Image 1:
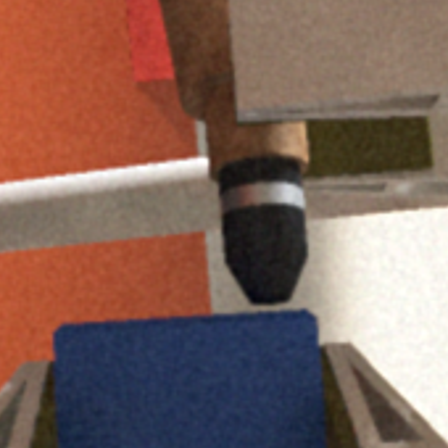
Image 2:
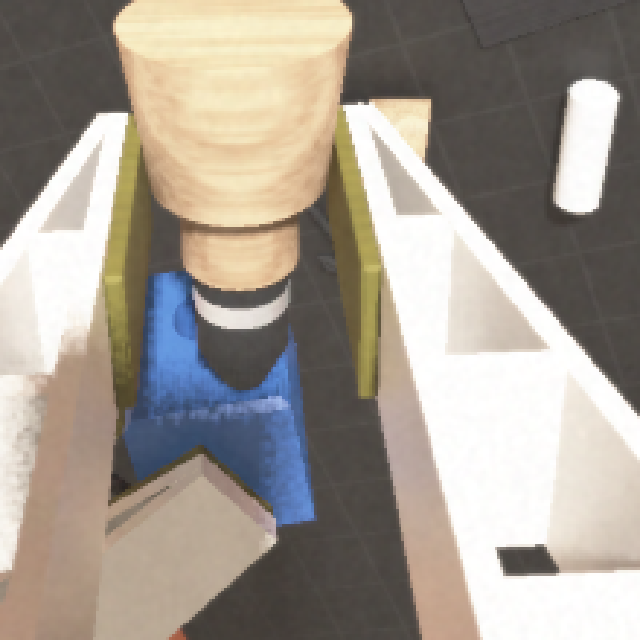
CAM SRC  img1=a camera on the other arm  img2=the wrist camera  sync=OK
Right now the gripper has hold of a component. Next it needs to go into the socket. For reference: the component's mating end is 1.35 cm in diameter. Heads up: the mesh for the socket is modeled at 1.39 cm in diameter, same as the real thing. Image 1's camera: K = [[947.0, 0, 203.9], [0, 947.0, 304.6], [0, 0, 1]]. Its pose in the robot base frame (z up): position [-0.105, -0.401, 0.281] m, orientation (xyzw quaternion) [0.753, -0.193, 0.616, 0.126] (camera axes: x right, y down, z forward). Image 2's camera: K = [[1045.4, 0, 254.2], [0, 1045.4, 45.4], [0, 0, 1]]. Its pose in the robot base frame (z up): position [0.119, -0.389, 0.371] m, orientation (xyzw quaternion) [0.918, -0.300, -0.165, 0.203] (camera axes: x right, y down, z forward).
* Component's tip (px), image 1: (270, 301)
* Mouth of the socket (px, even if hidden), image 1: (157, 320)
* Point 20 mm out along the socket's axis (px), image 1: (150, 190)
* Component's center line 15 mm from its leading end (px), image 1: (262, 210)
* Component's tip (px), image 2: (243, 374)
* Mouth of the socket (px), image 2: (213, 312)
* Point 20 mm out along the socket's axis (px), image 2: (189, 213)
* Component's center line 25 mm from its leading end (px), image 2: (239, 234)
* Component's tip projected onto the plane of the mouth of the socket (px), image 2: (246, 384)
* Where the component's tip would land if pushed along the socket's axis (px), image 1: (271, 314)
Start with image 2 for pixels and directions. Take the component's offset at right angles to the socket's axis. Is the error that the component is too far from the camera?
No
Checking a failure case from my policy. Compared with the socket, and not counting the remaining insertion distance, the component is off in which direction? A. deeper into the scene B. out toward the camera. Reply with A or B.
B
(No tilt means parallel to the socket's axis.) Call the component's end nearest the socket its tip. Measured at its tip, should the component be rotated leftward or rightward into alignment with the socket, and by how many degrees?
Rightward, 9°
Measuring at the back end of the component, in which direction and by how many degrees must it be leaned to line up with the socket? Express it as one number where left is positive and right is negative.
+9°
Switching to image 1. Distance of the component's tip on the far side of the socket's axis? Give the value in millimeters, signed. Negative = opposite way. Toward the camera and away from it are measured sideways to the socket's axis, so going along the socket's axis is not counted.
5.4
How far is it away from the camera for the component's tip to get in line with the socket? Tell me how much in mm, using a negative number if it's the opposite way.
-5.4
